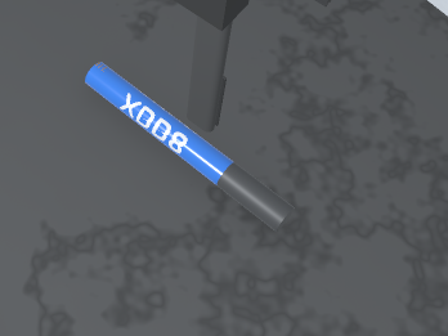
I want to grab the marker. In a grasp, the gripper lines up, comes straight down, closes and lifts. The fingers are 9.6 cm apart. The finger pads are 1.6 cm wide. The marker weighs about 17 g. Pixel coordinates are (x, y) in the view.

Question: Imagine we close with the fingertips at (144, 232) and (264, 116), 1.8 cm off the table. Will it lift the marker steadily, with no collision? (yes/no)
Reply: no
